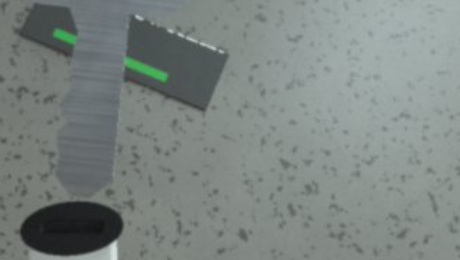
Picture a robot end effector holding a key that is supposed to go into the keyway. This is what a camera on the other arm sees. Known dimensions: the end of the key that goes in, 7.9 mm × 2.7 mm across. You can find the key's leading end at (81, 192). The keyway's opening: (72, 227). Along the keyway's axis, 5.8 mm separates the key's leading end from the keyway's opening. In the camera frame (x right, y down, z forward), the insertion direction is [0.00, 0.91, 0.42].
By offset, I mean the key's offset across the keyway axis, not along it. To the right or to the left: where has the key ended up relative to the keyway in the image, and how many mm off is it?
To the right, 1.5 mm

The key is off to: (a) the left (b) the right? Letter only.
b

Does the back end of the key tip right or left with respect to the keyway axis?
right

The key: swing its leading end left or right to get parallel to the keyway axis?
right
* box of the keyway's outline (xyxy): [38, 220, 104, 233]
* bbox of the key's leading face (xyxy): [70, 186, 91, 198]
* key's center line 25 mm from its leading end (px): (96, 6)
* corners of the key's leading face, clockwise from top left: (73, 186), (91, 188), (89, 198), (70, 196)
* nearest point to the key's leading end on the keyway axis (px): (69, 189)
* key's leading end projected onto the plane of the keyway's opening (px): (83, 230)
